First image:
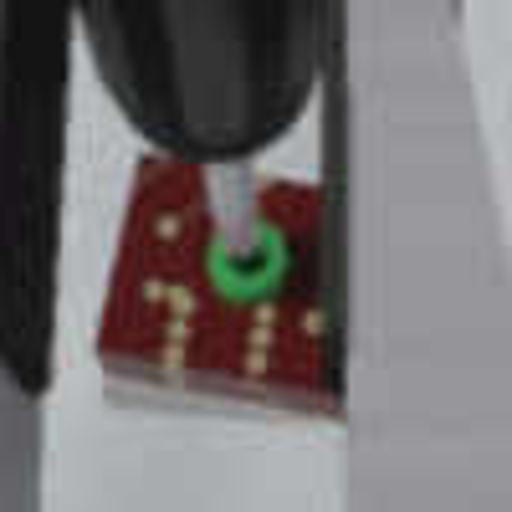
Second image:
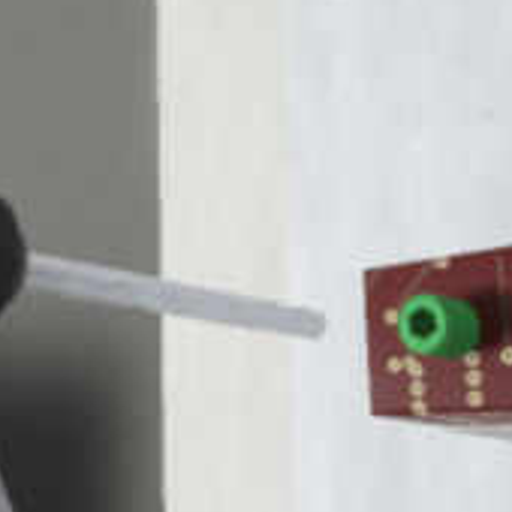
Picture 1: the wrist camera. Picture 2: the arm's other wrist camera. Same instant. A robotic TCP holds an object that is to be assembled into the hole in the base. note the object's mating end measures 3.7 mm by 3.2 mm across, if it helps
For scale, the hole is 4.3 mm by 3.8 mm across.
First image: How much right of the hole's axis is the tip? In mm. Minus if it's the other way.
-0.3
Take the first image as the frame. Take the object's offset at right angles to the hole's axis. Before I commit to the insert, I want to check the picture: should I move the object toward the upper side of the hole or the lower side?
Move it toward the upper side in the picture.
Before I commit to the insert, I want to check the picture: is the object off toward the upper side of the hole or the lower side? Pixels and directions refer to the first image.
It's off toward the lower side in the picture.
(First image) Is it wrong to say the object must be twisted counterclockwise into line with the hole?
Yes
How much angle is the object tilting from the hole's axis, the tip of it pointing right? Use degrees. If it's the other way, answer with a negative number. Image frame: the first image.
0
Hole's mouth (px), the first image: (248,255)
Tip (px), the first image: (239,237)
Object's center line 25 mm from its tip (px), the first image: (227,153)
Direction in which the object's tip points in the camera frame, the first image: [0.00, 0.45, 0.89]
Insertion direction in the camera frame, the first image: [-0.01, 0.45, 0.90]
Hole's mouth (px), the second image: (422,323)
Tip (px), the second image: (316,325)
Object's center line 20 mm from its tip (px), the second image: (181,299)
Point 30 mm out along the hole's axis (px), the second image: (238,287)
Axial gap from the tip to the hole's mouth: 18.2 mm
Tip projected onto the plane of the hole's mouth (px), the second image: (425,345)
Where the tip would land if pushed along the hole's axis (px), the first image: (245,284)
